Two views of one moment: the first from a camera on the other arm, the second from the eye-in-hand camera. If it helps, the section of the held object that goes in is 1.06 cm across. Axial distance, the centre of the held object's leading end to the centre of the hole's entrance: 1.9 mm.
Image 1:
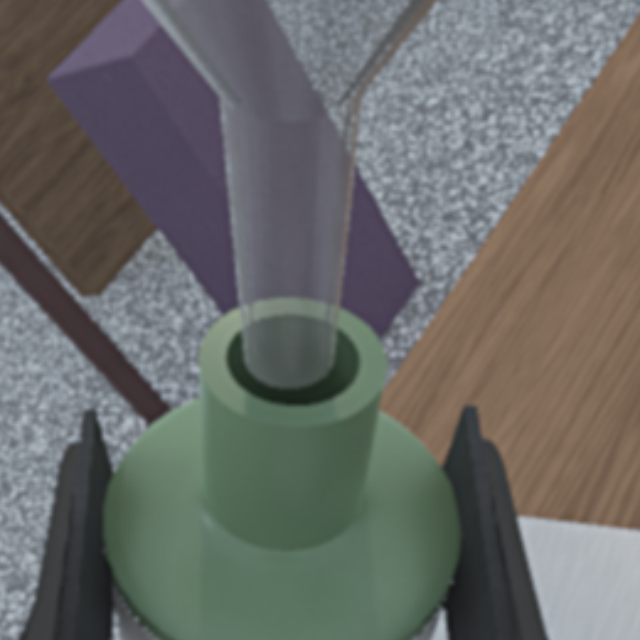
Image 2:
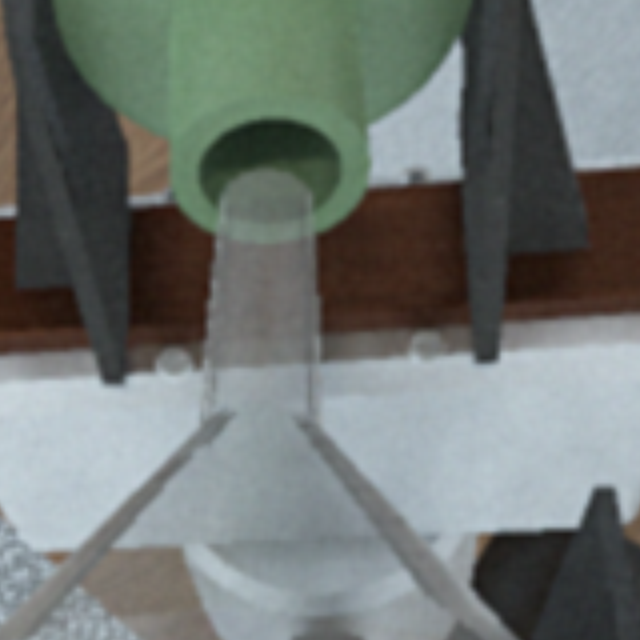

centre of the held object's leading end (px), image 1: [289, 357]
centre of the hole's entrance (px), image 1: [293, 357]
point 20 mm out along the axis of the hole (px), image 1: [306, 178]
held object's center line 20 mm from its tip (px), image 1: [290, 169]
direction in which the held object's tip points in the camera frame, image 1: [0.03, 0.67, 0.74]
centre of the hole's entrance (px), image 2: [269, 173]
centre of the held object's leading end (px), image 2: [266, 203]
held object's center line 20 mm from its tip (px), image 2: [262, 375]
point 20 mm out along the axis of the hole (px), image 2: [276, 343]
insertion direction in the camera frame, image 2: [0.01, -0.86, 0.51]
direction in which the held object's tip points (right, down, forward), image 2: [0.06, -0.86, 0.51]
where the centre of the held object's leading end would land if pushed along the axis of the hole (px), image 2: [265, 188]
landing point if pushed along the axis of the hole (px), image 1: [288, 371]
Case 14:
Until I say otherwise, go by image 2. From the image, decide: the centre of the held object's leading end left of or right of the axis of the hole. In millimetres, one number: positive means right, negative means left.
-0.4
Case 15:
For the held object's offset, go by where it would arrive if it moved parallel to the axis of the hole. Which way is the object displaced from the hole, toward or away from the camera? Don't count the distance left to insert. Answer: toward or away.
away
